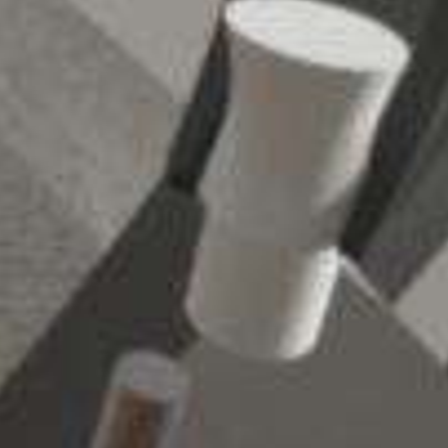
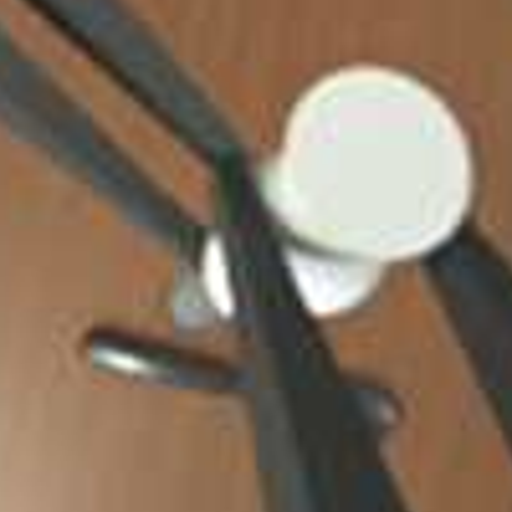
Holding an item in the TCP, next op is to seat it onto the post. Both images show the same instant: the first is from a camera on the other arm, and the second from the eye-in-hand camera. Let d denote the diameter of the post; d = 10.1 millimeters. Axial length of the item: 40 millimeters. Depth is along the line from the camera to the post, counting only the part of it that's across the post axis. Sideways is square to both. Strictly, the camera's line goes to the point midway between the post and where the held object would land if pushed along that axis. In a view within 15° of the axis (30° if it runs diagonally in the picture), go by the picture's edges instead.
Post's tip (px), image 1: (152, 375)
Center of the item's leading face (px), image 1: (251, 318)
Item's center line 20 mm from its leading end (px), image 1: (285, 184)
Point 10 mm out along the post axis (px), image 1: (170, 312)
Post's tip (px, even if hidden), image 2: (296, 206)
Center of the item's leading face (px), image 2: (267, 268)
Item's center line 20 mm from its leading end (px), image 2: (318, 221)
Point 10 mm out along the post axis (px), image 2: (318, 184)
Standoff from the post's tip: 7.4 mm
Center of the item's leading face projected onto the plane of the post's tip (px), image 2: (252, 280)
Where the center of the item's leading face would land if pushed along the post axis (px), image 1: (236, 363)
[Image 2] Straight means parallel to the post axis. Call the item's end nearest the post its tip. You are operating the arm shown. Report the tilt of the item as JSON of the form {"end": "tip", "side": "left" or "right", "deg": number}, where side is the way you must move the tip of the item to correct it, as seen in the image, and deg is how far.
{"end": "tip", "side": "right", "deg": 1.6}
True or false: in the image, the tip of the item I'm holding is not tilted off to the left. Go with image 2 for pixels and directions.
False
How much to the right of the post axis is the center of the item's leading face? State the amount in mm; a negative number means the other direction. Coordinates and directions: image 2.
-8.3
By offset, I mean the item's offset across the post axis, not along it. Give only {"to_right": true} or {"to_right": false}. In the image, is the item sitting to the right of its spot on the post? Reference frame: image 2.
{"to_right": false}
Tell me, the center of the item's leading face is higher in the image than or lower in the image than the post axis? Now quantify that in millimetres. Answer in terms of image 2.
Lower, 10.9 mm
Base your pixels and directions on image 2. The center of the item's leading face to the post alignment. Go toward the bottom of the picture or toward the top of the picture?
Up
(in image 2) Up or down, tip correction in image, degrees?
Up 2.2°
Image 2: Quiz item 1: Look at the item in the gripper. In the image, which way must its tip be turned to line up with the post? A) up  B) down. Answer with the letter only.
A
